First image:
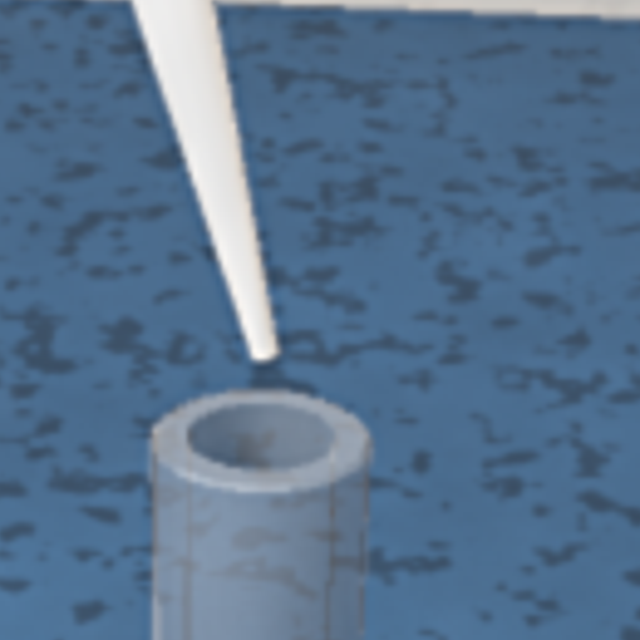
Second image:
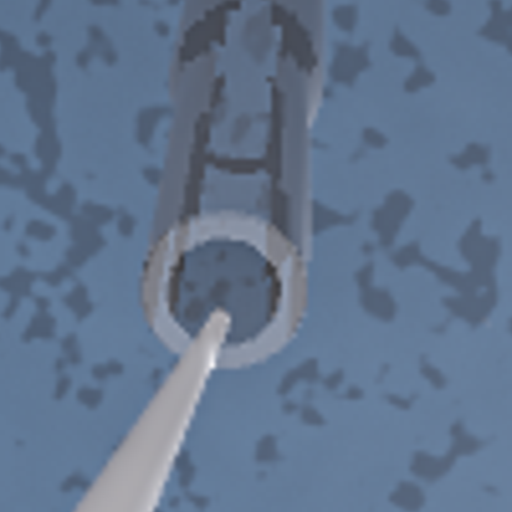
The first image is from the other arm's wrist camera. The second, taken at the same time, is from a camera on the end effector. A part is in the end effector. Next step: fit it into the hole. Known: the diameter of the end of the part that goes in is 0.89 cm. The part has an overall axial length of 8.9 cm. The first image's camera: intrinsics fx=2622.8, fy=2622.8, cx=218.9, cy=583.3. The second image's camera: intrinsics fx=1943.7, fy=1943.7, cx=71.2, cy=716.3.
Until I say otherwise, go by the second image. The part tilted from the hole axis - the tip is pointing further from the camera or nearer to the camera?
Nearer

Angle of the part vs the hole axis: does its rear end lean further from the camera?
Yes
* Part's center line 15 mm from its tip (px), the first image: x=212, y=152
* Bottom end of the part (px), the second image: x=220, y=318
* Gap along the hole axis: 6.4 mm
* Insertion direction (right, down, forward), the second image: [0.11, -0.57, 0.81]
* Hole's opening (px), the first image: x=261, y=436
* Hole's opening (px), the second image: x=223, y=293
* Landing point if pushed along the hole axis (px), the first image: x=264, y=435
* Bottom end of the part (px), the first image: x=265, y=355
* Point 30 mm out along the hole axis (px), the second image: x=208, y=436
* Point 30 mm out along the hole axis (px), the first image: x=269, y=34
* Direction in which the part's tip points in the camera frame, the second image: [0.35, -0.68, 0.64]
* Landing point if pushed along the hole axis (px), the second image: x=223, y=291
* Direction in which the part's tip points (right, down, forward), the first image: [0.25, 0.91, 0.33]
